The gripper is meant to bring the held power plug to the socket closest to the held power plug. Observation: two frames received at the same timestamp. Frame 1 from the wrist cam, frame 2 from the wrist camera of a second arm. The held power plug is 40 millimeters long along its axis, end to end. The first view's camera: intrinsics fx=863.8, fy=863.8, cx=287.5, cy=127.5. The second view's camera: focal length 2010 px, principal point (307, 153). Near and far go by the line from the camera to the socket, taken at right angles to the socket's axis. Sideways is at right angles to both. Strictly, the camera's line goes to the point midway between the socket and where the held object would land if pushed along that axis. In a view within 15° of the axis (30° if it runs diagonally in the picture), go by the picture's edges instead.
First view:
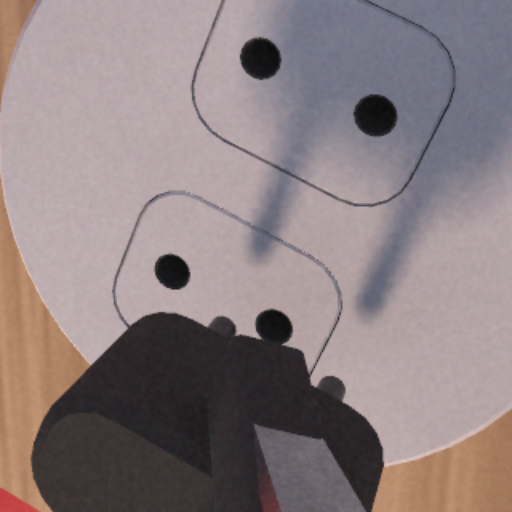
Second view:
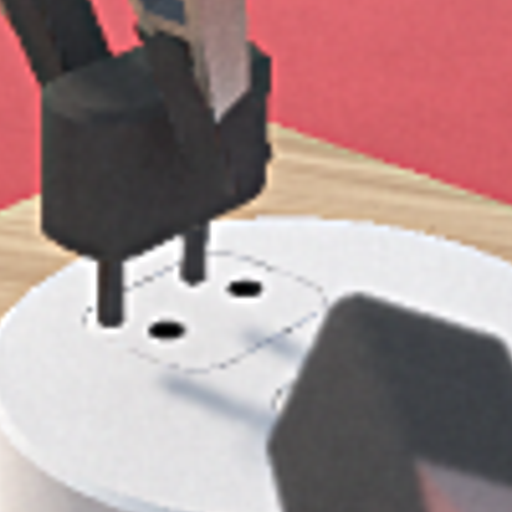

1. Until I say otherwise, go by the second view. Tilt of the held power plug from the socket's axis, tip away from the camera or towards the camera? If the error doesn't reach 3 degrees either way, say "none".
none

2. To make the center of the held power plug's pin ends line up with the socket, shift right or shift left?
Right

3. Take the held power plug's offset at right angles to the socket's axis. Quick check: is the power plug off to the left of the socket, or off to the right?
It's off to the left.

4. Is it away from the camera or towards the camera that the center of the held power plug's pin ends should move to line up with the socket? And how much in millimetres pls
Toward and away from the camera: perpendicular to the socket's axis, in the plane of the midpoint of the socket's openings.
8.9 mm away

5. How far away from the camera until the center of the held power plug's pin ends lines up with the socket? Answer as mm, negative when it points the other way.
8.9

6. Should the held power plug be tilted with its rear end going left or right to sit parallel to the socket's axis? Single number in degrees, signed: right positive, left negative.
-2

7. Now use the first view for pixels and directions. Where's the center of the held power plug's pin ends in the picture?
(277, 357)

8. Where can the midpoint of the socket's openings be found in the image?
(222, 299)

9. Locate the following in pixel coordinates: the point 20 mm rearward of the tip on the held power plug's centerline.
(236, 428)

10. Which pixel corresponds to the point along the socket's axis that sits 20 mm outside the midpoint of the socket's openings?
(173, 362)

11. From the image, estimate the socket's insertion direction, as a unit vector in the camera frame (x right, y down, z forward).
[0.28, -0.26, 0.92]

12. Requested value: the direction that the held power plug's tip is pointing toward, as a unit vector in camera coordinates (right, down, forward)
[0.26, -0.23, 0.94]

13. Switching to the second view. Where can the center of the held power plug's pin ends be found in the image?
(152, 301)

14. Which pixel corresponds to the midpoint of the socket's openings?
(207, 308)

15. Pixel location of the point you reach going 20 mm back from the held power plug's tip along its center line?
(155, 187)

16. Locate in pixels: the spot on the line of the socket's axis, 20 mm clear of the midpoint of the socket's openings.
(207, 197)

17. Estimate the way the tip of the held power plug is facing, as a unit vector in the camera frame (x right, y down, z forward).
[-0.06, 0.90, 0.43]

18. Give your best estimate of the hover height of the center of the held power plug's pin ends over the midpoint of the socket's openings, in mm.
6.2

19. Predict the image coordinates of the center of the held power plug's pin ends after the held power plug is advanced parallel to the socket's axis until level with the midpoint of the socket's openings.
(153, 336)

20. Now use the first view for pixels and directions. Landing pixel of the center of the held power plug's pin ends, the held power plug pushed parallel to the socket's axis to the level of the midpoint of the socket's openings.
(288, 337)
